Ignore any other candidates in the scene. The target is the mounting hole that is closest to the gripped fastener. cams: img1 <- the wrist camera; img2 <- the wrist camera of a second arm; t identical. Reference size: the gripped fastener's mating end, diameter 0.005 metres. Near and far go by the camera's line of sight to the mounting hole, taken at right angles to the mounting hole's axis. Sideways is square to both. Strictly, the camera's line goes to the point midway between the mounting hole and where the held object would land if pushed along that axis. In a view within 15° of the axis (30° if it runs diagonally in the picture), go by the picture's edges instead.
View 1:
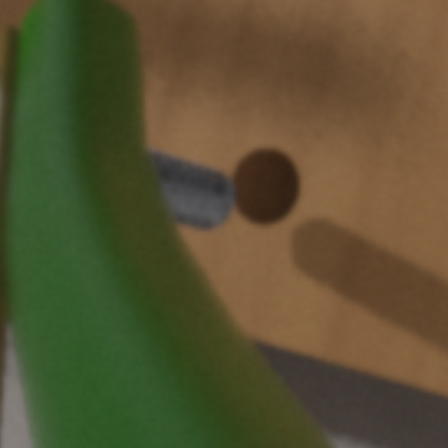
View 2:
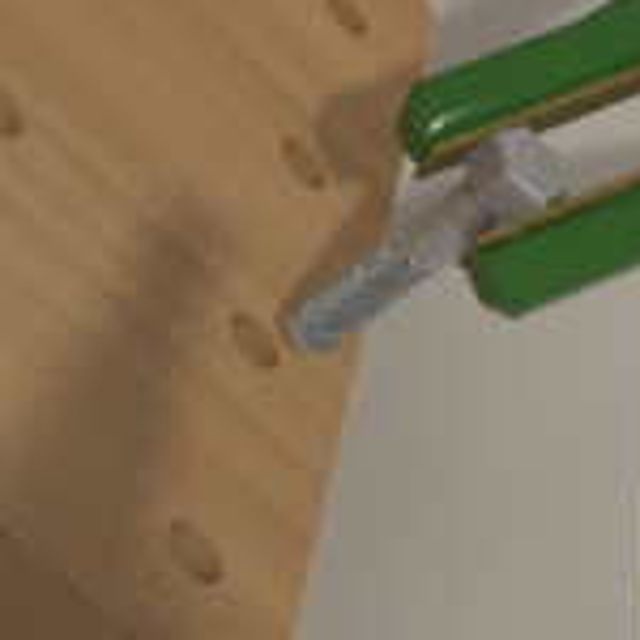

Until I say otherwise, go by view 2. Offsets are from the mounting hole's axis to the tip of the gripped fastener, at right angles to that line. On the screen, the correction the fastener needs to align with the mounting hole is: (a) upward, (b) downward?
(a) upward
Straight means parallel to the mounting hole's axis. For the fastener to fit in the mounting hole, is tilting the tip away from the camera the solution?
No
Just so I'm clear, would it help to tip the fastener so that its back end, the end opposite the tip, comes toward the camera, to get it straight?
No
